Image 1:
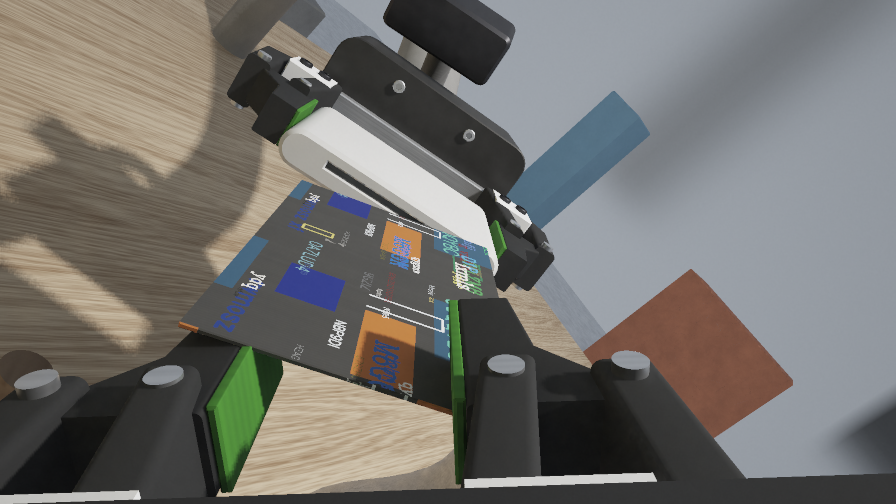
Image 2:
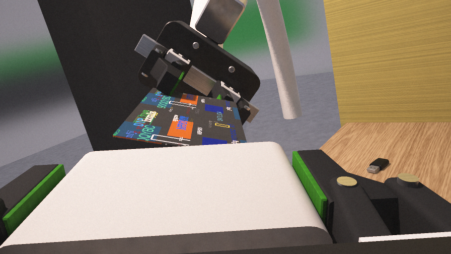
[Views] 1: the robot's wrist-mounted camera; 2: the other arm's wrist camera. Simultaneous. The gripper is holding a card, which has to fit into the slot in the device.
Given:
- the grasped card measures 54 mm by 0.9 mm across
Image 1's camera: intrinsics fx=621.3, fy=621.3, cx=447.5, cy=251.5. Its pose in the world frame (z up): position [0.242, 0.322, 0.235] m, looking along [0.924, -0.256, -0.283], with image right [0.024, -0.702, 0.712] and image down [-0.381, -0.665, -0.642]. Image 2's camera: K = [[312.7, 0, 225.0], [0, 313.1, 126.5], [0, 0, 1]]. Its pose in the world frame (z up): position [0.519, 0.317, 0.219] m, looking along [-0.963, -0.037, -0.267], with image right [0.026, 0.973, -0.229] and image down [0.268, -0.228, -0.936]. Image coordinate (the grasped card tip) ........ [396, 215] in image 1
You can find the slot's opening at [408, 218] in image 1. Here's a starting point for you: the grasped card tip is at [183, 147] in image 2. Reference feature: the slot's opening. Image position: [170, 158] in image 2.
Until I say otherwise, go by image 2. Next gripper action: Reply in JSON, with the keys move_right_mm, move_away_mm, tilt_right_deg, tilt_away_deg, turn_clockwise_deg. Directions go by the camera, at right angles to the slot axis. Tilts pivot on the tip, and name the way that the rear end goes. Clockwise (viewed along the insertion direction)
{"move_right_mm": -3.7, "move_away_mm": 2.2, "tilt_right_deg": 0, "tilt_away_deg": 0, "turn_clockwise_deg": 13}
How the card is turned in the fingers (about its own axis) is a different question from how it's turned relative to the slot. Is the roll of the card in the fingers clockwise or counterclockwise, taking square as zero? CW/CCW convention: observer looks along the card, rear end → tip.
clockwise
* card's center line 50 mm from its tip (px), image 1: [381, 287]
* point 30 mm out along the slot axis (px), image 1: [403, 253]
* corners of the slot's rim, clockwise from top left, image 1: [329, 163], [485, 264], [481, 269], [325, 168]
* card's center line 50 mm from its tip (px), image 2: [191, 111]
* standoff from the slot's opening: 8.3 mm
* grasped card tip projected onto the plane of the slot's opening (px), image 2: [181, 155]
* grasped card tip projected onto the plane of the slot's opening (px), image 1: [397, 207]
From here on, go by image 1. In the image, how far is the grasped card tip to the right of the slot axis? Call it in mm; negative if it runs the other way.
-3.5
